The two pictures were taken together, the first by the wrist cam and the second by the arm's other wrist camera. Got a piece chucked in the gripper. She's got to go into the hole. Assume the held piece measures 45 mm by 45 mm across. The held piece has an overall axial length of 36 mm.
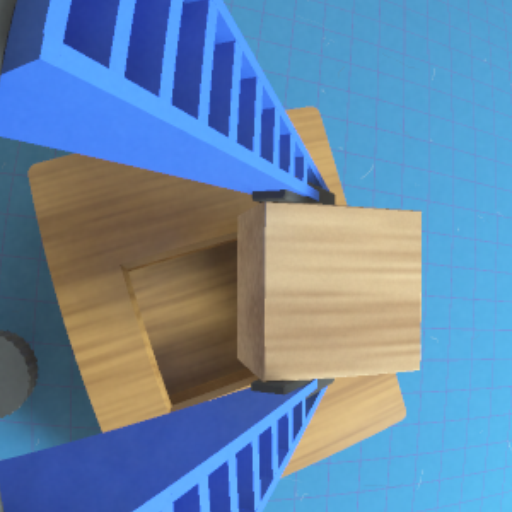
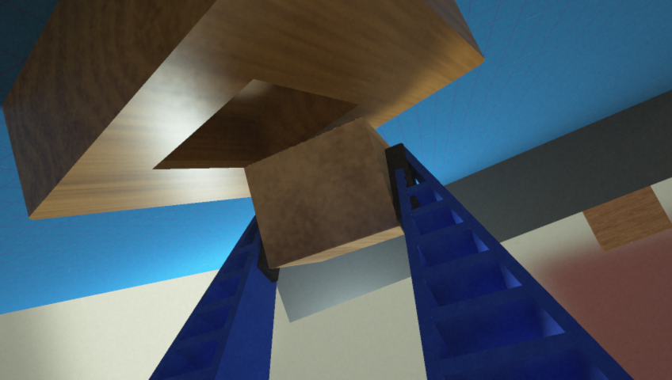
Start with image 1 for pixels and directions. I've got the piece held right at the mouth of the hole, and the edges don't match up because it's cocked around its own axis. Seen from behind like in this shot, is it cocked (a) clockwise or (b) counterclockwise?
a

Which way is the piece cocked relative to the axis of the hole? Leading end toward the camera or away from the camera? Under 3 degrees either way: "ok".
away

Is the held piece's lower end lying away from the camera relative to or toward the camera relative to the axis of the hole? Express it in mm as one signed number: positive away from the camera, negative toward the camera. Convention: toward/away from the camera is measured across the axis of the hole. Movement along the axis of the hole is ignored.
+28.1

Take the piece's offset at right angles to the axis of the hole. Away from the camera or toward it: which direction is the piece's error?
Away from the camera.

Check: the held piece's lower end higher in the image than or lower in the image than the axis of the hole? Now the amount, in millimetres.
higher, 9.0 mm

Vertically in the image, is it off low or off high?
High
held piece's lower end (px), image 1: [304, 287]
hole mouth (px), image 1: [215, 317]
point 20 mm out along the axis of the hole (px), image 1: [230, 318]
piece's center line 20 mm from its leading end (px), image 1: [326, 289]
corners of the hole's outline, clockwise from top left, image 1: [127, 268], [259, 231], [298, 360], [172, 406]
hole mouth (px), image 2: [261, 135]
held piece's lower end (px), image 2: [325, 156]
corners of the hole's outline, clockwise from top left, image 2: [160, 166], [254, 85], [352, 106], [266, 165]
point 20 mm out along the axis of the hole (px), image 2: [282, 191]
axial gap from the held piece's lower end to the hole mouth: 7.8 mm
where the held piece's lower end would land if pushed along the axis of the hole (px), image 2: [317, 138]
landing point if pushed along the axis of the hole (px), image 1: [295, 288]
